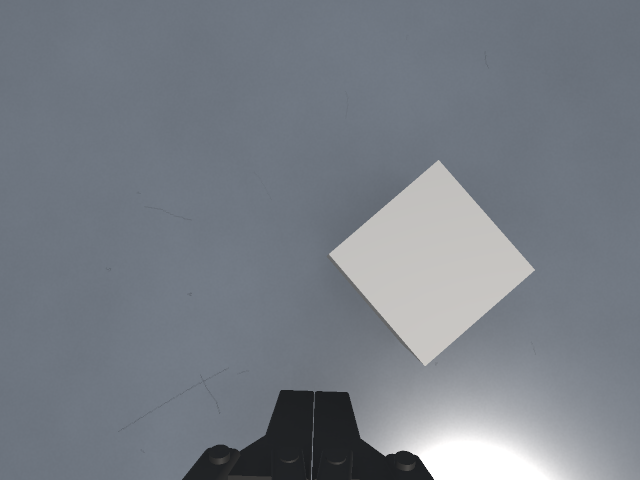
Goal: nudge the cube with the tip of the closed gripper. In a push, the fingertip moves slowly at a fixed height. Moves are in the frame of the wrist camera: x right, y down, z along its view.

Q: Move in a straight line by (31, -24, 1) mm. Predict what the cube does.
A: It slides, and turns counterclockwise by about 30° (seen from above).

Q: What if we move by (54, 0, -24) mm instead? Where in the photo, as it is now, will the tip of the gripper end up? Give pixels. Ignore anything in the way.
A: (543, 459)

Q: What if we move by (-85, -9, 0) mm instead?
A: (11, 389)
